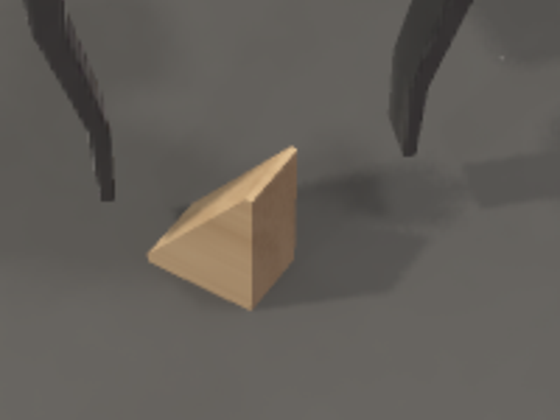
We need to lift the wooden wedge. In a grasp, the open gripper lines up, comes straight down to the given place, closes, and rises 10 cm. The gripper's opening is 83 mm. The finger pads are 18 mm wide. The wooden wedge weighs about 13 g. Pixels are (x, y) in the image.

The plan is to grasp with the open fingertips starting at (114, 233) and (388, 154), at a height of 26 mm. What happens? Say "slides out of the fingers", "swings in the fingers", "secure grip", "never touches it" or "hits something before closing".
secure grip
